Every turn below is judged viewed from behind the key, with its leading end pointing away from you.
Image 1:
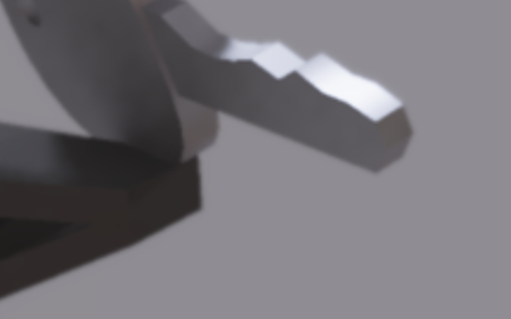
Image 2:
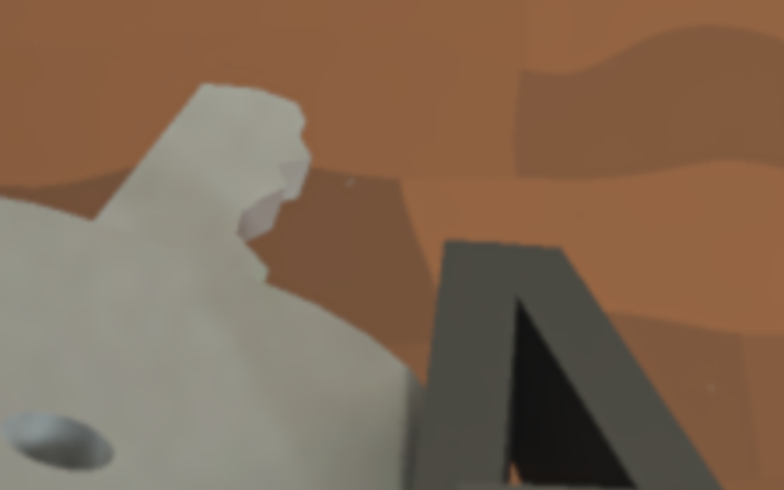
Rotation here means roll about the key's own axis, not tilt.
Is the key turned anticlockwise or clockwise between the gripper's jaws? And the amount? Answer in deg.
Clockwise, 18.0 deg
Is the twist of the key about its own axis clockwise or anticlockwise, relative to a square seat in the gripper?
Clockwise
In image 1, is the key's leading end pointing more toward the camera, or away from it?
Toward
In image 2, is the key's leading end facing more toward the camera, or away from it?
Away
